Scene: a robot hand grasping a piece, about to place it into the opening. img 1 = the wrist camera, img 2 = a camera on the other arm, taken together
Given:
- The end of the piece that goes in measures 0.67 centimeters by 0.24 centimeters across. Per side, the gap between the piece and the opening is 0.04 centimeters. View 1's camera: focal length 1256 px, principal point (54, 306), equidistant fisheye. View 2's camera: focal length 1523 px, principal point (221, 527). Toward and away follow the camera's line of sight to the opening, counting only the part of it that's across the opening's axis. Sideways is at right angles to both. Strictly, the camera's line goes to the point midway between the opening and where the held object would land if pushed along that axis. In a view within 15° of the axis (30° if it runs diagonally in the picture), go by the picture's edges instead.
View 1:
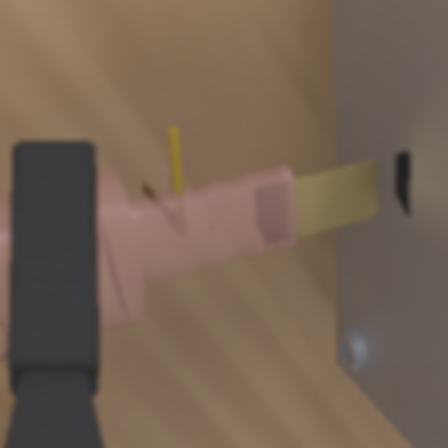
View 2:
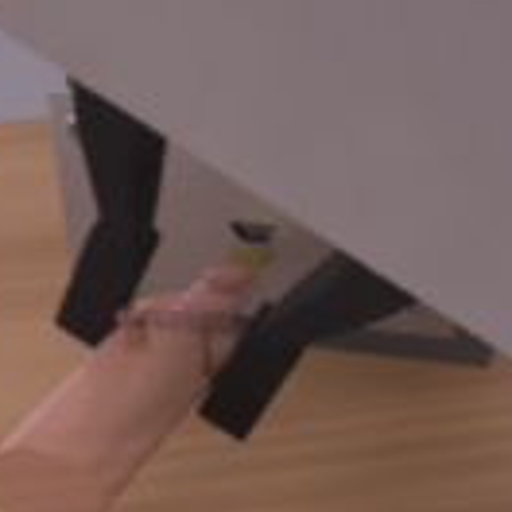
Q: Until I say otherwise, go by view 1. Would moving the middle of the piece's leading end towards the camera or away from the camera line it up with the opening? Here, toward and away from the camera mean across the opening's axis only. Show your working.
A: View 1: tip at (372, 184), opening at (402, 179)
View 2: tip at (256, 253), opening at (253, 232)
Let g be the gap along the axis, d the offset away from view 1's camera, and s the offset downward in view 1
s ≈ -0.3 mm
In view 1 it looks 3.2 mm out along the axis: 0.88 g + 0.47 d = 3.2
In view 2 it looks 2.6 mm across the axis (right is positive): 0.96 d + 0.29 s = 2.6
Solving: g = 2.1 mm, d = 2.8 mm
Answer: towards
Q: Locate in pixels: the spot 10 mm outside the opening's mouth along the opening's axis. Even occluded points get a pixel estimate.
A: (318, 201)
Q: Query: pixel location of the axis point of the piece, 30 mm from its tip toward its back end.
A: (103, 251)
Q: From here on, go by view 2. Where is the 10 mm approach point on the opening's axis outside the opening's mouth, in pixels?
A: (229, 257)
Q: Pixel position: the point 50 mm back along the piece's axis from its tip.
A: (120, 403)
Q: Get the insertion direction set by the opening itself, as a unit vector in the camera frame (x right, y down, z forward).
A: [0.37, -0.53, 0.76]
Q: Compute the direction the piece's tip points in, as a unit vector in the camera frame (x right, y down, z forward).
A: [0.38, -0.53, 0.76]
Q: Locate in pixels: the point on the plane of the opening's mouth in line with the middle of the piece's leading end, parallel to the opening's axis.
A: (261, 248)
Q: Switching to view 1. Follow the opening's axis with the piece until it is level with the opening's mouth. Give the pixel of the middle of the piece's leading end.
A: (389, 179)
